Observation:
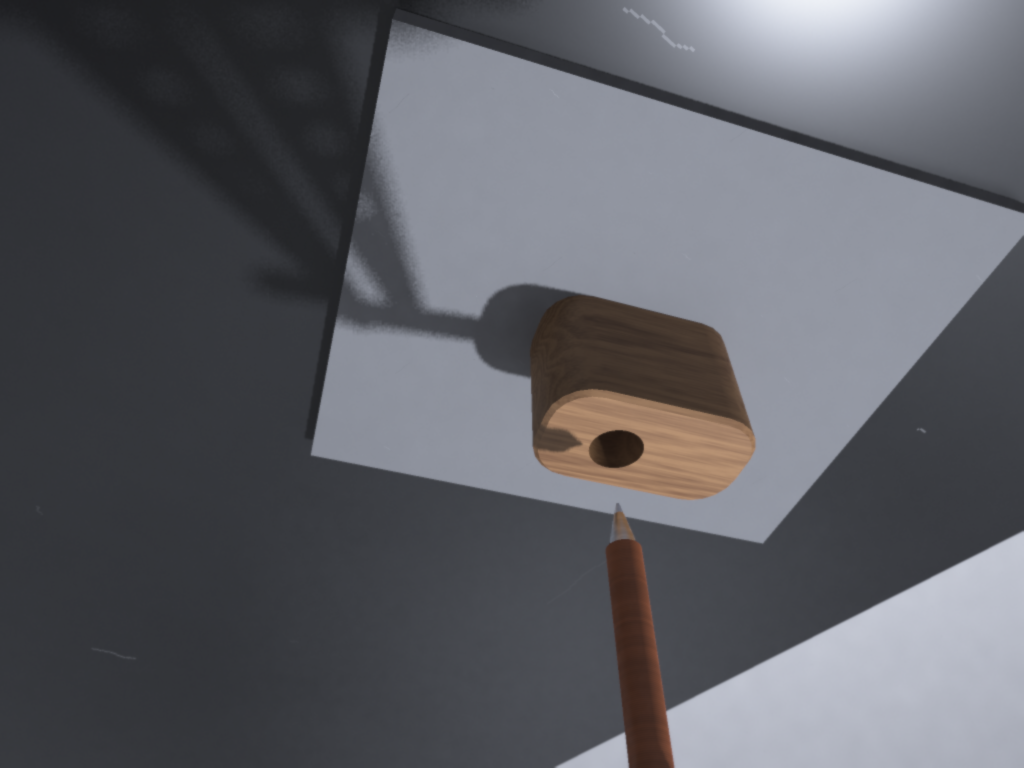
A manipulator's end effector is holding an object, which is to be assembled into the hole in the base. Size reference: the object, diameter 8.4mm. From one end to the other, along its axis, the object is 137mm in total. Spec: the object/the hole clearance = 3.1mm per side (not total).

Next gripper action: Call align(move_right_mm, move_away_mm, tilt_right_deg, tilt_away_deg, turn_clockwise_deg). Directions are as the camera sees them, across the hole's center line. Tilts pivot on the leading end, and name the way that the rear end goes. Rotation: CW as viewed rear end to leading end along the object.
align(1.5, 0.9, 0, 0, 0)
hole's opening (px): x=616, y=449
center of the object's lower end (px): x=617, y=503
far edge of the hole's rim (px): x=618, y=467
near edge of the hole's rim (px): x=613, y=430
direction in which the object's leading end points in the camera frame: [0.00, -0.67, 0.75]
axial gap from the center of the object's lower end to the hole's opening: 18.9 mm
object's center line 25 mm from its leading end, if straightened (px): x=629, y=592
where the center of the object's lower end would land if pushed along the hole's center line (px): x=610, y=447
